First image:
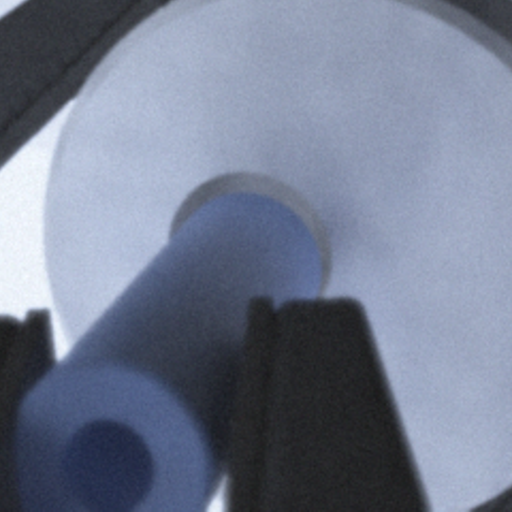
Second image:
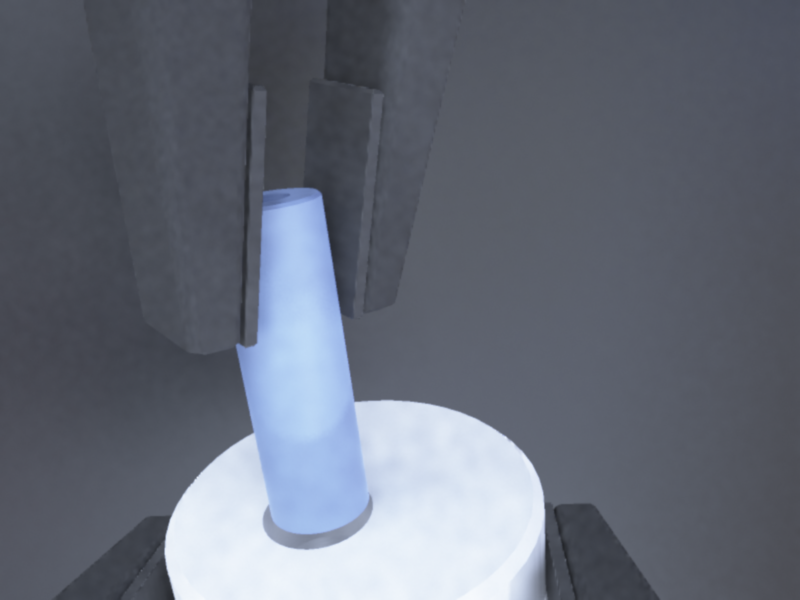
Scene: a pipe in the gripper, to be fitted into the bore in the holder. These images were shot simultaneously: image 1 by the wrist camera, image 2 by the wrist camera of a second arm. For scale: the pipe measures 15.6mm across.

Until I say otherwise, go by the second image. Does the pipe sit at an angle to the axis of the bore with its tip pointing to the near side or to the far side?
Near side
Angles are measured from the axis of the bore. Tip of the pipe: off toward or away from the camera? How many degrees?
Toward, 5°
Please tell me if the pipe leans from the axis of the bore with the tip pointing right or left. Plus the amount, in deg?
Right, 1 deg
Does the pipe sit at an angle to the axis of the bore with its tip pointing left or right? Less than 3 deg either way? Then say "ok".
ok
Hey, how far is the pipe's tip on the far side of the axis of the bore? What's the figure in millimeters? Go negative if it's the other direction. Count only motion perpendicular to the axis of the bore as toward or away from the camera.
-0.5
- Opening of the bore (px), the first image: (248, 253)
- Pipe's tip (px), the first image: (247, 266)
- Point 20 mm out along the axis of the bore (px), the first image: (198, 332)
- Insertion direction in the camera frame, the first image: [0.23, -0.12, 0.97]
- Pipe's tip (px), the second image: (320, 503)
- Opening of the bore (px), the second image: (318, 510)
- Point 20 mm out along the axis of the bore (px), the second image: (299, 402)
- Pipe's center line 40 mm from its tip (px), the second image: (276, 261)
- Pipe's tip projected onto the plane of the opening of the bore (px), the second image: (321, 512)
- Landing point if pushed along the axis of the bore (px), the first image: (251, 260)
